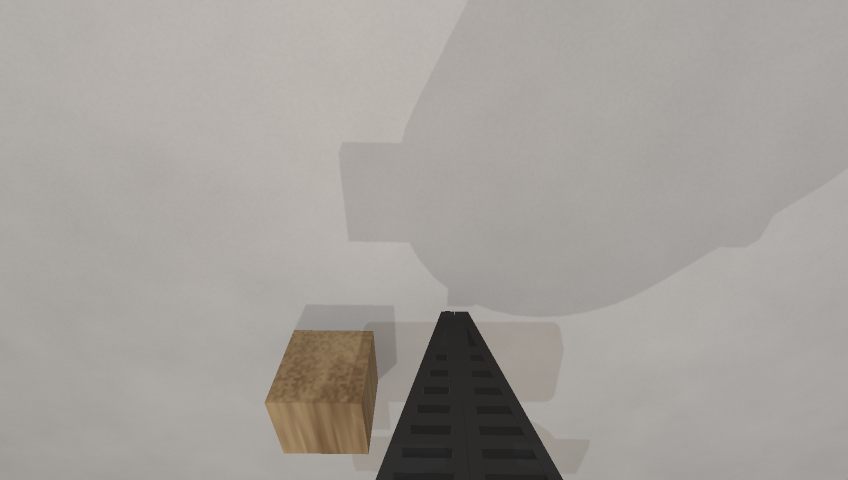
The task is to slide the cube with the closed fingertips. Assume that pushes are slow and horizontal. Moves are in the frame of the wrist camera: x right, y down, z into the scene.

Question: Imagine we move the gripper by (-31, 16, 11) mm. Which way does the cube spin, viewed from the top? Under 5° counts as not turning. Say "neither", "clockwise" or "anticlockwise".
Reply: anticlockwise
